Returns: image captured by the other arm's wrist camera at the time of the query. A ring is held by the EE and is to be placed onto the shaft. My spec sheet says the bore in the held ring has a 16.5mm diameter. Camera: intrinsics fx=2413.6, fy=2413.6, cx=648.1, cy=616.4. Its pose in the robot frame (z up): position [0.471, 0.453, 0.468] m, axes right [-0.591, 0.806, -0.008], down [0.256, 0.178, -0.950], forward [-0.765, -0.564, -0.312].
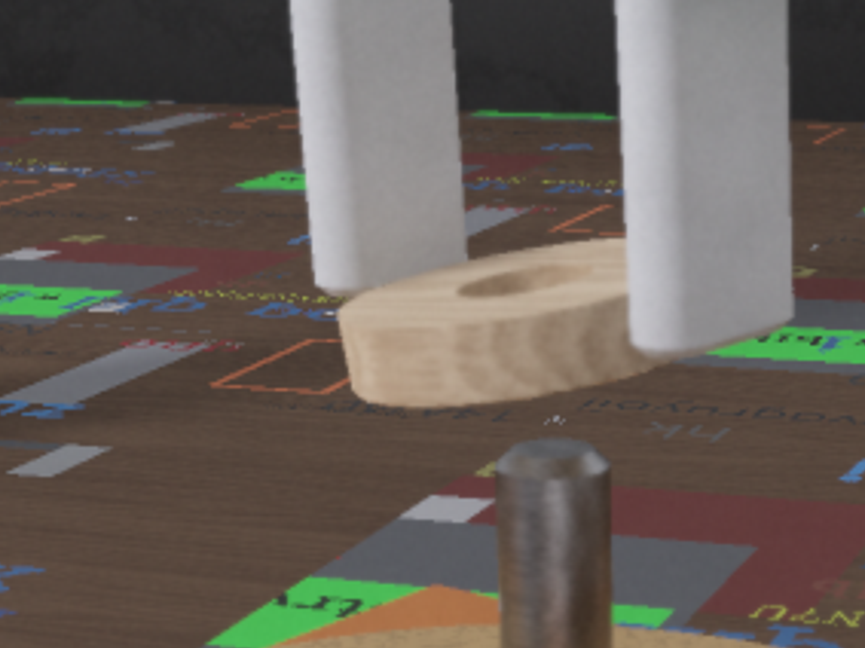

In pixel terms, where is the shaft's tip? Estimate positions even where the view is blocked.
[552, 448]
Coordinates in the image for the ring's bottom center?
[538, 355]
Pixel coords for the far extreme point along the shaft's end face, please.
[552, 438]
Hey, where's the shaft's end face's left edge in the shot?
[511, 449]
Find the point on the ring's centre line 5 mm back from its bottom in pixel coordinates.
[531, 314]
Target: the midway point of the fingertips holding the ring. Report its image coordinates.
[543, 308]
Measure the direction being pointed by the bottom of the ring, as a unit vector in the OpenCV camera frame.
[0.16, 0.94, 0.31]
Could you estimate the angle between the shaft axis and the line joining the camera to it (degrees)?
76
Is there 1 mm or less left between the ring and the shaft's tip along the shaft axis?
no
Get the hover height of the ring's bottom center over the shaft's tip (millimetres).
12
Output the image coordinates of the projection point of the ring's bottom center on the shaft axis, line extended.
[550, 352]
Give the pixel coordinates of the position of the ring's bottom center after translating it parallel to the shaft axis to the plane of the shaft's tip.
[540, 452]
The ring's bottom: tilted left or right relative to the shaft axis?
right
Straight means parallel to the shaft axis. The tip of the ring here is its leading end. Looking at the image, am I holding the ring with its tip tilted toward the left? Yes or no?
No
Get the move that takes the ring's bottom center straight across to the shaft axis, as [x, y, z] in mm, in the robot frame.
[-2.2, 0.1, 0.0]
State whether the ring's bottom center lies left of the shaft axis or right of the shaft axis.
left
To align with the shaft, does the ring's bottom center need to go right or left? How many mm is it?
1 mm right
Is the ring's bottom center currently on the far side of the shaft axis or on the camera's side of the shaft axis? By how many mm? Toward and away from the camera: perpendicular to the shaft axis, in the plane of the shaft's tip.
2 mm to the camera's side
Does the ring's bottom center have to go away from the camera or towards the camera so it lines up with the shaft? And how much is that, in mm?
2 mm away
